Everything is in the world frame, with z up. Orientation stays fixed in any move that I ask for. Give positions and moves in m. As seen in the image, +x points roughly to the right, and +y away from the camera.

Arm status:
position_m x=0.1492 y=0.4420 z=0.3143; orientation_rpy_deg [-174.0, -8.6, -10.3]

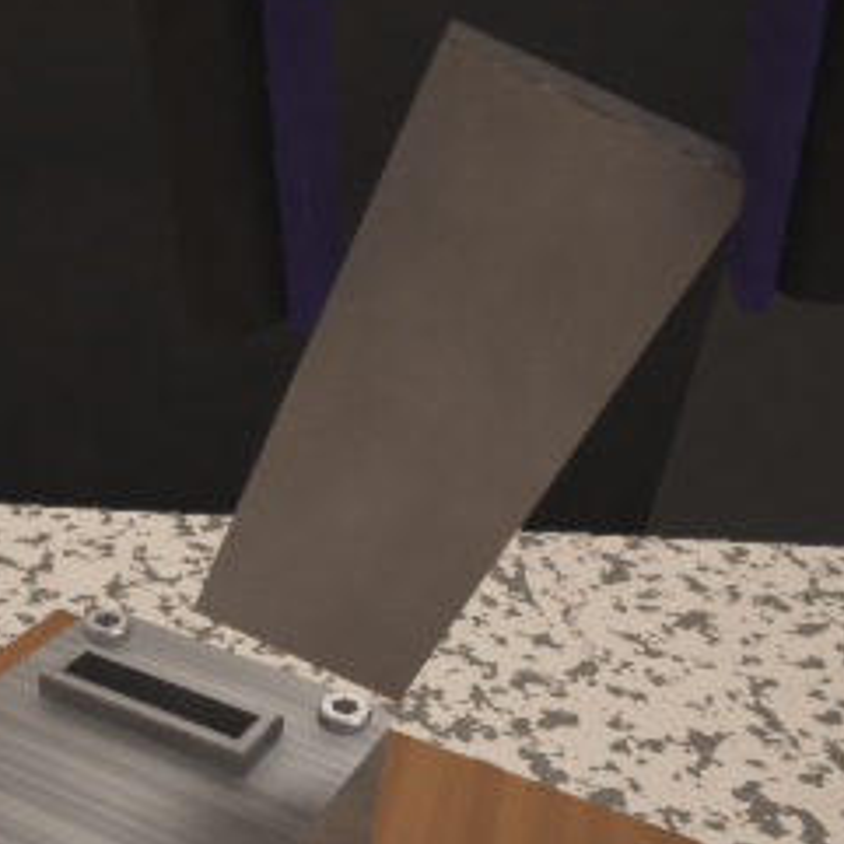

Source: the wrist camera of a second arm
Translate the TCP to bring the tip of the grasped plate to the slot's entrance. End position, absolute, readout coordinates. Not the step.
x=0.1326 y=0.4454 z=0.3038
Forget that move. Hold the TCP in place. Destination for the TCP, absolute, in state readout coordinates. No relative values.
x=0.1492 y=0.4420 z=0.3143
